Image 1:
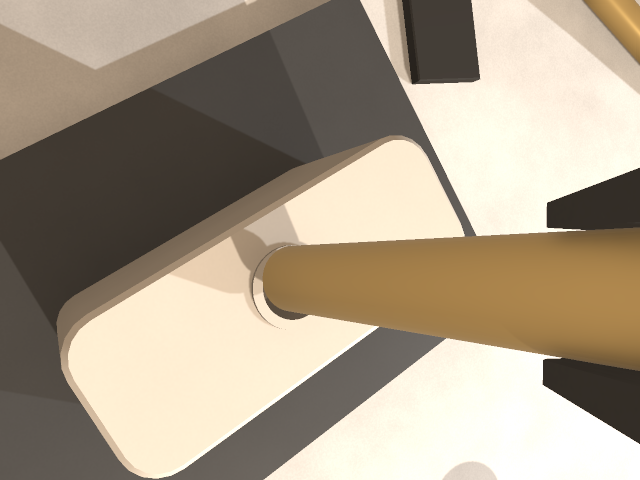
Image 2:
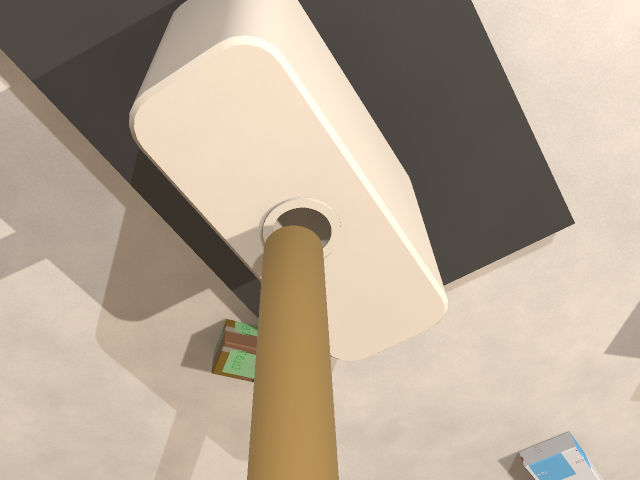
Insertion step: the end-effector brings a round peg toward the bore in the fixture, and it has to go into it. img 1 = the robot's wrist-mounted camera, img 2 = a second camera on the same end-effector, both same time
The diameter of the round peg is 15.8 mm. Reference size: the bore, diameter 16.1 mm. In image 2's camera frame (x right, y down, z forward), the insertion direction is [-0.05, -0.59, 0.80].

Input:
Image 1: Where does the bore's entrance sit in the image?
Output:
[293, 287]
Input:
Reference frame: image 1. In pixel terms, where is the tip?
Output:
[293, 278]
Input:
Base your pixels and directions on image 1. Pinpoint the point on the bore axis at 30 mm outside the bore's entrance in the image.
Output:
[344, 295]
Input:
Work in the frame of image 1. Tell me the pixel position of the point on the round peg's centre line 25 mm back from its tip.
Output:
[343, 281]
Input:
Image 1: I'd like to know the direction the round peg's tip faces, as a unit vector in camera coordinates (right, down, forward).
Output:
[-0.45, 0.03, 0.89]
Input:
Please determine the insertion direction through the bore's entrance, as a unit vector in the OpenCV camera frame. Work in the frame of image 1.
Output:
[-0.39, 0.02, 0.92]
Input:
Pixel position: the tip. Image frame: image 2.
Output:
[293, 250]
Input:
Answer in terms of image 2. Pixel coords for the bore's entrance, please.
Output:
[302, 232]
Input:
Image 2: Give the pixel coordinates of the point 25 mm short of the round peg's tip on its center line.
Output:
[293, 309]
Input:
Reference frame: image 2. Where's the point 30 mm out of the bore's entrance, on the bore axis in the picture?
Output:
[305, 307]
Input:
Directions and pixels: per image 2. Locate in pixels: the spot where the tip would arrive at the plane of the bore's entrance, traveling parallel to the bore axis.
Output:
[293, 239]
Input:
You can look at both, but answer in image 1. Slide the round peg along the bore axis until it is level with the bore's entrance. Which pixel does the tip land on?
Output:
[285, 277]
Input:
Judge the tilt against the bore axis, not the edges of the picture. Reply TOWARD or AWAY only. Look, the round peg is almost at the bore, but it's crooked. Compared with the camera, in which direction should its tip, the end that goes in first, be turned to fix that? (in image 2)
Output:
TOWARD
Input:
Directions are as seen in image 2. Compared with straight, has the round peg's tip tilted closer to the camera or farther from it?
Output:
Farther from the camera.
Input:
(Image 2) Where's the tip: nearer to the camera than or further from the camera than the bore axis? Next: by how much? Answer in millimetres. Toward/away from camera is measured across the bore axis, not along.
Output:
2.2 mm further
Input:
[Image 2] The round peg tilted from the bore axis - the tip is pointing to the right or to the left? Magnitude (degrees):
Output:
1° right
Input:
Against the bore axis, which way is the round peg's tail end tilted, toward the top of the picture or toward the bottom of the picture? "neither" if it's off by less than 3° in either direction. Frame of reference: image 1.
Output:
neither
